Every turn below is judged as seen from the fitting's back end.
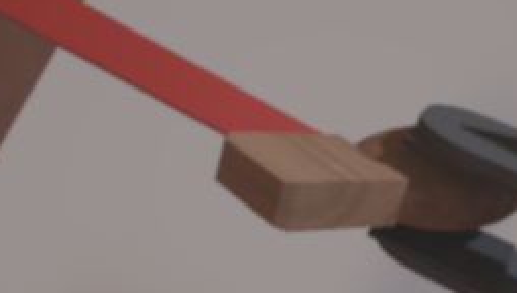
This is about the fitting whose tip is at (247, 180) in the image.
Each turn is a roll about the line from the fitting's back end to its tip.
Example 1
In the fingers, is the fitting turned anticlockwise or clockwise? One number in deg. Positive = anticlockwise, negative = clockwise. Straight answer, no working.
-6
